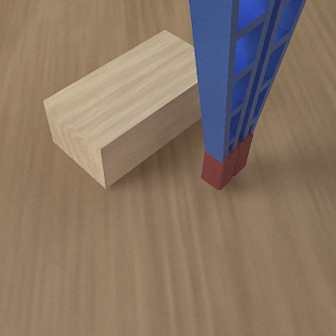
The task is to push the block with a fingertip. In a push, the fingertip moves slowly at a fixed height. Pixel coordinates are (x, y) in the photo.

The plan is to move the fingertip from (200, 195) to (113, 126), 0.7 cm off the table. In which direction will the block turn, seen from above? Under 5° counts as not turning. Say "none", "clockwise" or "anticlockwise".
clockwise
